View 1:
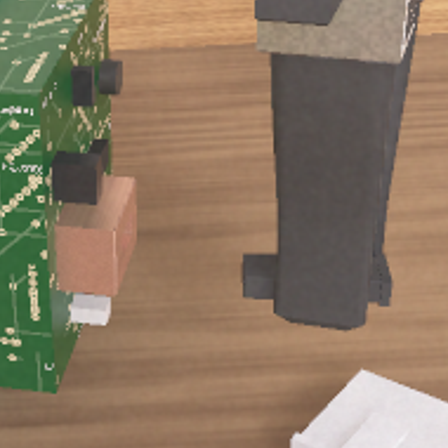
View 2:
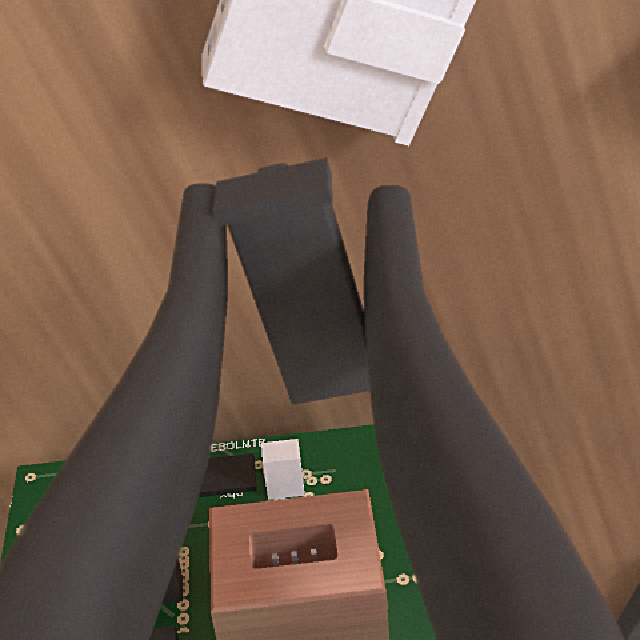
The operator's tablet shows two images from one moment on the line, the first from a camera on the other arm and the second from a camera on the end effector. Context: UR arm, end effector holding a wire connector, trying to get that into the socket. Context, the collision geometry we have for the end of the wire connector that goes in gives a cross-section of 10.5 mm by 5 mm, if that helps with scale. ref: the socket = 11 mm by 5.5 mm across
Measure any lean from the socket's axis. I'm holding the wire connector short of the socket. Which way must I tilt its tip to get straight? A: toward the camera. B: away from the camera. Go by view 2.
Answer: B
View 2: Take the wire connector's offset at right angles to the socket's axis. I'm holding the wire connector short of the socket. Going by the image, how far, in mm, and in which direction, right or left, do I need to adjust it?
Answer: 7.5 mm, left
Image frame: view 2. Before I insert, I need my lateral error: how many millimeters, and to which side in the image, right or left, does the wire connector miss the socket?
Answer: 7.5 mm, right
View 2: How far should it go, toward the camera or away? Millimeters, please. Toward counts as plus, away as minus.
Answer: +1.8 mm
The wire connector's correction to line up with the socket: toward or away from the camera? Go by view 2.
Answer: Toward
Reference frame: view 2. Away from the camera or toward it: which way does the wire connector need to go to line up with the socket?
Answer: toward
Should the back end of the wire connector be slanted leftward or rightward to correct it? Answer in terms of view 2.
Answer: It should be slanted rightward.
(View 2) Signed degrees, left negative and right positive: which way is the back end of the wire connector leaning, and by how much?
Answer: -9°
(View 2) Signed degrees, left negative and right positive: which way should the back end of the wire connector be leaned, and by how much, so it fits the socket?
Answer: +9°
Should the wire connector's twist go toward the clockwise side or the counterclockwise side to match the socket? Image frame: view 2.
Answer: counterclockwise
